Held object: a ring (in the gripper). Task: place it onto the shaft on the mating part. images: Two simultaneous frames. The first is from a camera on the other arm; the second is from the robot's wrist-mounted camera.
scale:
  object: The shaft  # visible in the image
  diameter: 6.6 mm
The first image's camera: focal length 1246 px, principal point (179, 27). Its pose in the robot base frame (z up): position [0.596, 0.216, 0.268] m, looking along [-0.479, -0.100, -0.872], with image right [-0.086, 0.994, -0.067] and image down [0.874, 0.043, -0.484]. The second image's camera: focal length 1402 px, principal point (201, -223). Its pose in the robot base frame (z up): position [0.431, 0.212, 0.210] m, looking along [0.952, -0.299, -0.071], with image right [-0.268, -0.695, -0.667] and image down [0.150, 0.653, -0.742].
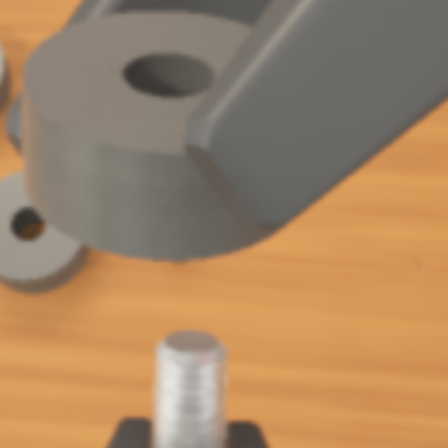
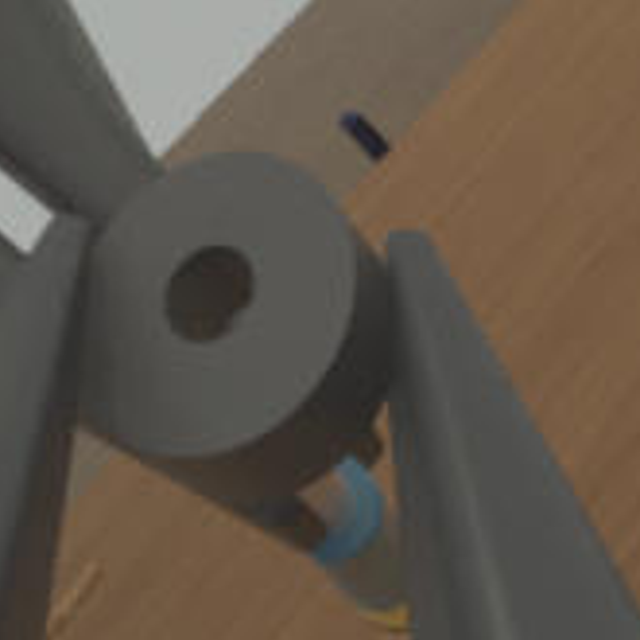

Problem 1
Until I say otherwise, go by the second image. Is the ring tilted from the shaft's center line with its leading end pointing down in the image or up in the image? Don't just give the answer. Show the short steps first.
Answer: Leading end at (261, 346)
10 mm back along its center line: (212, 296)
If it were straight, that would be at (238, 312)
The difference has a component of 18.9 px up in the image
At about 12.54 px/mm, that's 18.9 / 12.54 = 1.5 mm
Its tail end leans asin(1.5 / 10) = 9° that way, so its leading end points down in the image
Final answer: down

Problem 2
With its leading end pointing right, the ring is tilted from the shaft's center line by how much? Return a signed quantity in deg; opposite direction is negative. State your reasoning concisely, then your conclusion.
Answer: Leading end at (261, 346)
10 mm back along its center line: (212, 296)
If it were straight, that would be at (238, 312)
The difference has a component of 26.6 px left
At about 11.96 px/mm, that's 26.6 / 11.96 = 2.2 mm
Its tail end leans asin(2.2 / 10) = 13° that way, so its leading end points right
Final answer: 13
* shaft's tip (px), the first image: (191, 341)
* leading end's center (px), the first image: (164, 177)
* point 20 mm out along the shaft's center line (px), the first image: (197, 128)
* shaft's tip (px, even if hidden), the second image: (241, 388)
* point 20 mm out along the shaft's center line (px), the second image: (194, 328)
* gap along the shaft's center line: 14.2 mm
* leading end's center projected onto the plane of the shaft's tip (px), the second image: (289, 387)
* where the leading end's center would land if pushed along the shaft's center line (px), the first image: (160, 323)

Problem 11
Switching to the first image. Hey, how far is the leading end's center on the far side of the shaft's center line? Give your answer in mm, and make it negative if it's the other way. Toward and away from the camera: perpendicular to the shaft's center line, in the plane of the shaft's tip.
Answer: 3.7

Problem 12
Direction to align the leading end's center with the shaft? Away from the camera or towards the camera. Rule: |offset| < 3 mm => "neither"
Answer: towards
